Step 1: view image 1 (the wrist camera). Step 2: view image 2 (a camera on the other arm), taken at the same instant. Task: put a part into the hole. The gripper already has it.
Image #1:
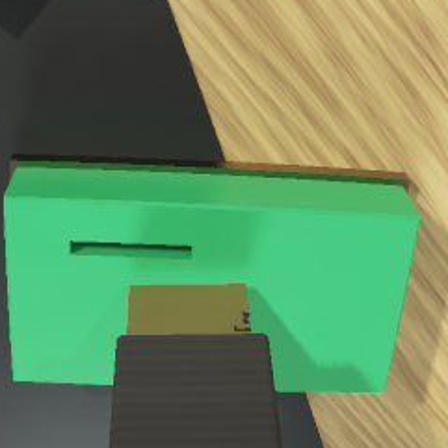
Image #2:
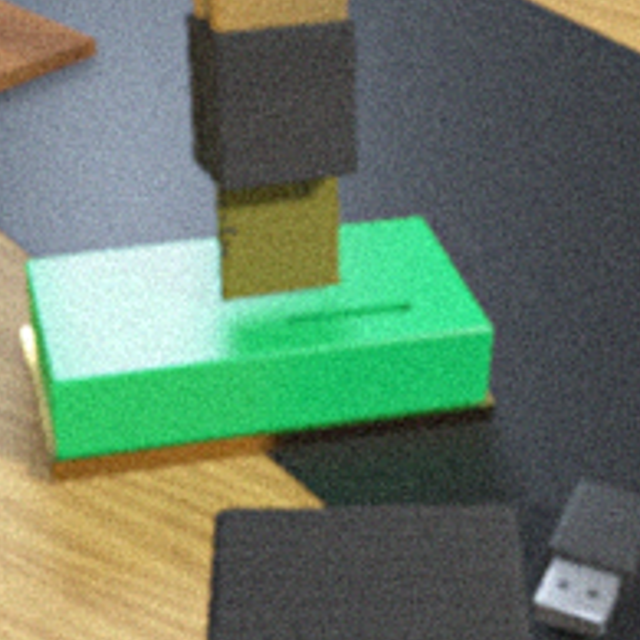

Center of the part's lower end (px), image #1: [187, 287]
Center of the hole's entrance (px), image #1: [130, 250]
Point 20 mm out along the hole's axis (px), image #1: [126, 298]
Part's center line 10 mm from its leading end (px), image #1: [188, 319]
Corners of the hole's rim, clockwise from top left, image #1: [69, 241], [192, 245], [191, 259], [69, 254]
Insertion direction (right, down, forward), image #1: [-0.02, -0.50, 0.87]
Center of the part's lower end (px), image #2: [280, 291]
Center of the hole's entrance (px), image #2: [348, 313]
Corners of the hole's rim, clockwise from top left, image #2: [284, 316], [407, 301], [412, 310], [288, 324]
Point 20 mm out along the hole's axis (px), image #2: [353, 223]
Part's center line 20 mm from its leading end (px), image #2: [277, 194]
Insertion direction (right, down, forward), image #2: [-0.05, 0.79, 0.62]
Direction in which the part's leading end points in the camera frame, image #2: [0.01, 0.88, 0.47]
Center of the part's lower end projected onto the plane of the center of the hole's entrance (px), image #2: [280, 302]
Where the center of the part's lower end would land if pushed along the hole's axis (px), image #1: [187, 281]
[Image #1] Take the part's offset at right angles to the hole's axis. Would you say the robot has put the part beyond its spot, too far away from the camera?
Yes
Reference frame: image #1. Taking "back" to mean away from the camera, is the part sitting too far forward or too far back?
too far back
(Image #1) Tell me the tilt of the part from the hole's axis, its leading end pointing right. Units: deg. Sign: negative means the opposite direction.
0
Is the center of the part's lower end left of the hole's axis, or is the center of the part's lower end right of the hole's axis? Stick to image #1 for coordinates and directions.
Right
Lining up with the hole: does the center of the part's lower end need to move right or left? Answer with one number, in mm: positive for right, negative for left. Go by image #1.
-12
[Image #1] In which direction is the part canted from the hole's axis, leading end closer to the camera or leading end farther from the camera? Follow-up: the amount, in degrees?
Closer, 10°
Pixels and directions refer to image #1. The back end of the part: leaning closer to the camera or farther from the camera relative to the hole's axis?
Farther
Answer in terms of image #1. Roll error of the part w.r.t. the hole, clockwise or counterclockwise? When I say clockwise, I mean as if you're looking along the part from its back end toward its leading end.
Counterclockwise
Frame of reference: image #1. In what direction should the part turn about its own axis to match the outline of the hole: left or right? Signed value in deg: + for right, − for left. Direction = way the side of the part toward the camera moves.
4
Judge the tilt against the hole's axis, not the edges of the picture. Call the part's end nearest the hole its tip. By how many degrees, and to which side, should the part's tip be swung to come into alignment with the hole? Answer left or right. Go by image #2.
3 degrees, left
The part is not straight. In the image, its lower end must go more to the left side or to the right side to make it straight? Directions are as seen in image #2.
left
